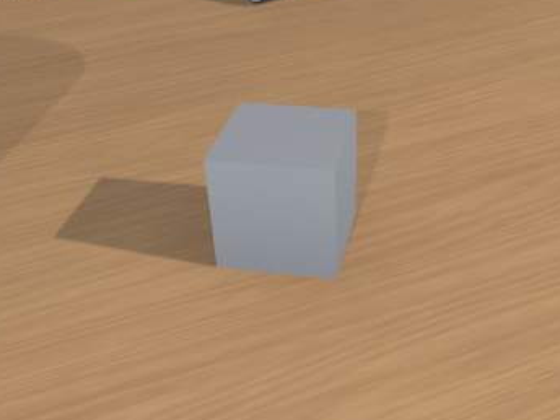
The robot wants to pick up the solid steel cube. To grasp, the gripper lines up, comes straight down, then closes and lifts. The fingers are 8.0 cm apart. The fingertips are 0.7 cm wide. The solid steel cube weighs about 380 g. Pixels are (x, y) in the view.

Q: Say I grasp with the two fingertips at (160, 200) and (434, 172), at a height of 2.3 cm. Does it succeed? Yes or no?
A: Yes
